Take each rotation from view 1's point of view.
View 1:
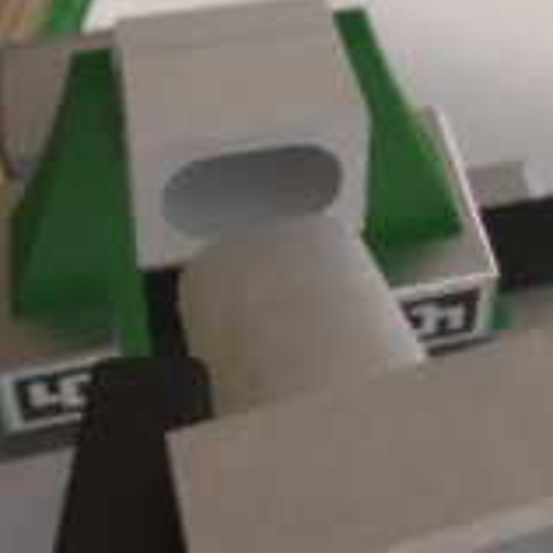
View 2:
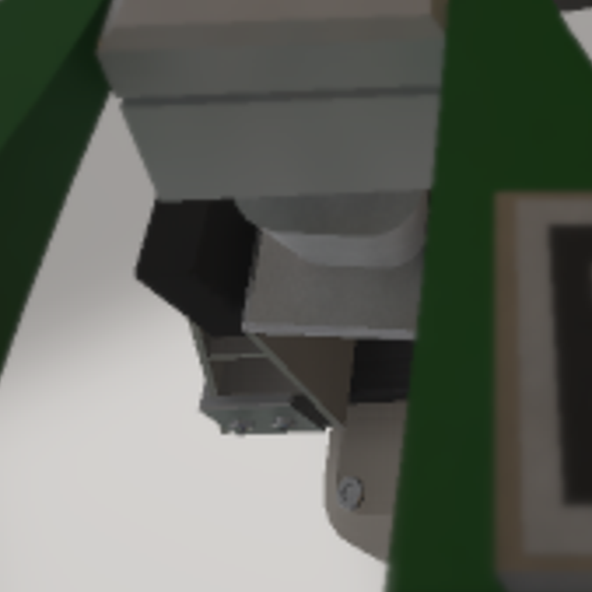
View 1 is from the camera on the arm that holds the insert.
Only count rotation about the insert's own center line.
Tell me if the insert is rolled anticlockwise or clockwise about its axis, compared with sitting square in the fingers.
anticlockwise
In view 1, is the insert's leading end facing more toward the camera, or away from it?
away
